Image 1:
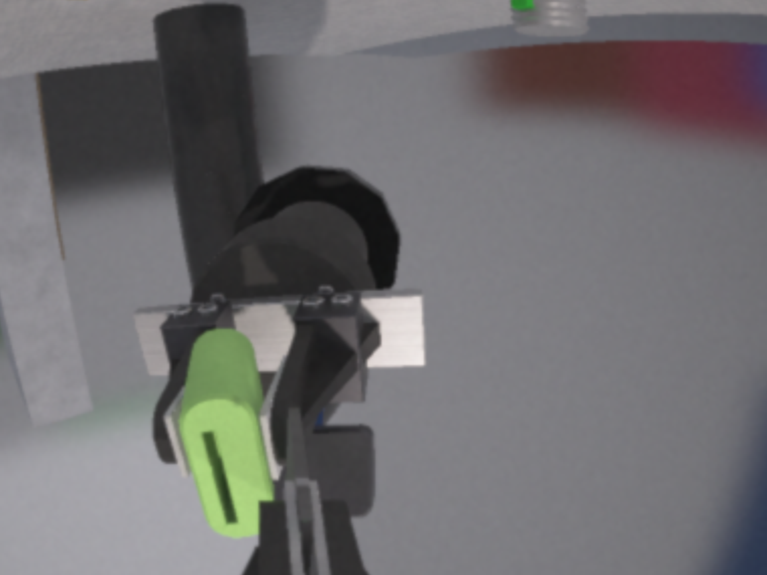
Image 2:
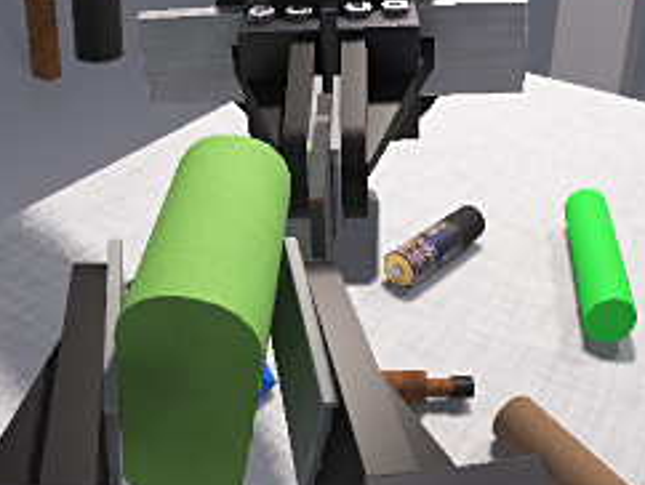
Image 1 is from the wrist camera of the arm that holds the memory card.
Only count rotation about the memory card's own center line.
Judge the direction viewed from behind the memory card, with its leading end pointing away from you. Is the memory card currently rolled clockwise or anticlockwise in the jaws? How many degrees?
0°
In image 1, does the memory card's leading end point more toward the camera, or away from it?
away
